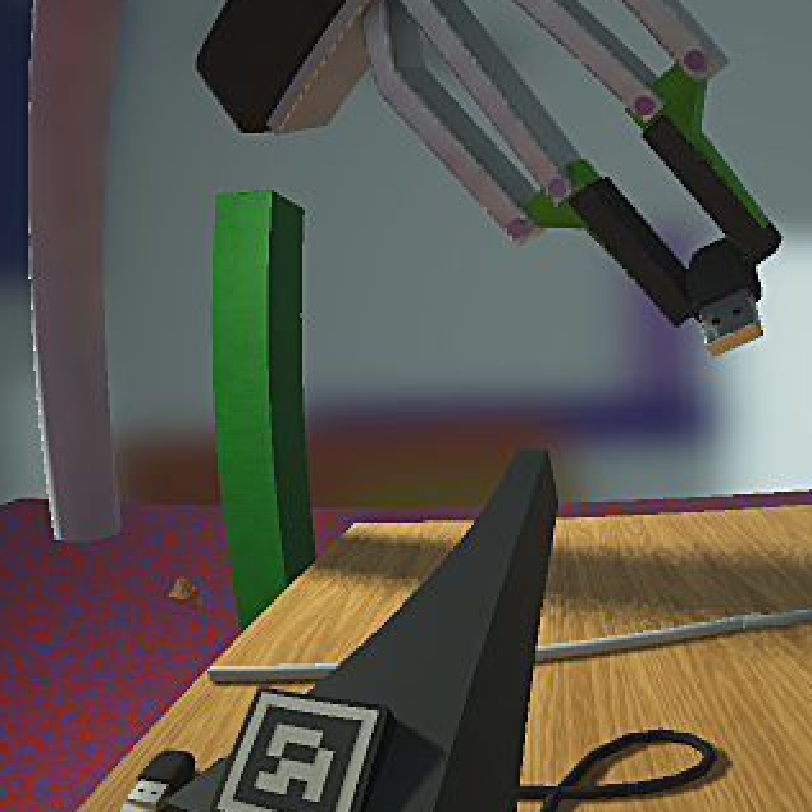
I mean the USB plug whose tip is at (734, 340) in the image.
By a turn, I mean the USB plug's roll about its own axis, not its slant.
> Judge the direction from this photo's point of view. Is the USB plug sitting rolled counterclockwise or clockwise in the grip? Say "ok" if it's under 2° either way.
Clockwise

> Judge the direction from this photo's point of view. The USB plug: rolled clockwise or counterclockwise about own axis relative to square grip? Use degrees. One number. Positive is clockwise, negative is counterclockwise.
+14

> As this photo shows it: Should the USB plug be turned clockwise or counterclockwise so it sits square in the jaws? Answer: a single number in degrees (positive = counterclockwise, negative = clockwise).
+14

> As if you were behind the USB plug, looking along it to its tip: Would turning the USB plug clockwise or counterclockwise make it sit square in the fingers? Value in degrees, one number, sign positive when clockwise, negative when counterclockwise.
+14
